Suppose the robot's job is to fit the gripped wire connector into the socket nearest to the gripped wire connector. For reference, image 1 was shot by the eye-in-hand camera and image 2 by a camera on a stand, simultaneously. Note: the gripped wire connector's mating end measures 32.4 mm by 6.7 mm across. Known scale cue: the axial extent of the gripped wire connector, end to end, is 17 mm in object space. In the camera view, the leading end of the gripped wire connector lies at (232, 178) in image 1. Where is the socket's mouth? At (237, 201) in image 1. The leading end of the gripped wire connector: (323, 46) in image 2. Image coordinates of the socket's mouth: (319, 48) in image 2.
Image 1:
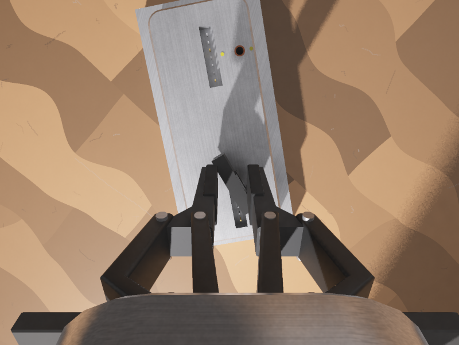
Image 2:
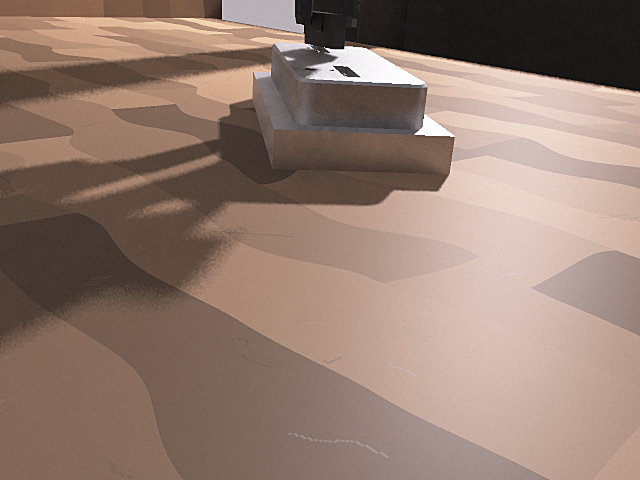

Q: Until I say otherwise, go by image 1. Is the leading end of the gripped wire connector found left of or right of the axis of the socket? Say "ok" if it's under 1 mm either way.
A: left
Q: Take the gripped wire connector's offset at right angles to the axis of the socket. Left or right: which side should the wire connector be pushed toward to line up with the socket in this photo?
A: right
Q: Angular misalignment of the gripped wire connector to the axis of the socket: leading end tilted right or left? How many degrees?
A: 1 degree left
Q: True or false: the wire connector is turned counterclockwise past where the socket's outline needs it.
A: True
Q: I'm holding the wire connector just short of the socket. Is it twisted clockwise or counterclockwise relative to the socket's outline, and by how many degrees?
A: Counterclockwise, 20 degrees.
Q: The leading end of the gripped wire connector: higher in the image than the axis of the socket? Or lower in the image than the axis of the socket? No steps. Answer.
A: higher
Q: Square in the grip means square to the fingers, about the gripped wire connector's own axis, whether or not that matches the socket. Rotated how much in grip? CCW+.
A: +30°
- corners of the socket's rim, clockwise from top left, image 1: (226, 175), (238, 173), (247, 226), (235, 228)
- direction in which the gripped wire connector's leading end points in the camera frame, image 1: [0.00, -0.18, 0.98]
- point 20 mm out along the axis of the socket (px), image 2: (322, 11)
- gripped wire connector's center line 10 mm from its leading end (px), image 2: (324, 26)
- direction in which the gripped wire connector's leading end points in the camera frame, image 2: [-0.05, 0.94, 0.34]
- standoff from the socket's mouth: 3 mm
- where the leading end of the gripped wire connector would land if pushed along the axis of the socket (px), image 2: (323, 52)
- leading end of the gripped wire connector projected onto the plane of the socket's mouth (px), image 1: (232, 177)
